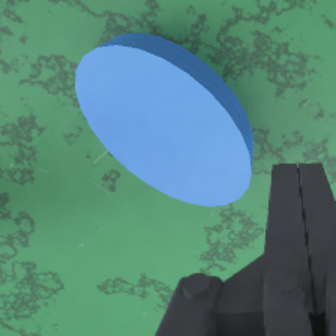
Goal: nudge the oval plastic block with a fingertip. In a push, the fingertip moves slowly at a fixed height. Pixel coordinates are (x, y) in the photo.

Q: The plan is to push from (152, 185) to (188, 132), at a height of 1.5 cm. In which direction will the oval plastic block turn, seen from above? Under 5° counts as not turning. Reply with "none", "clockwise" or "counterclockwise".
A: counterclockwise
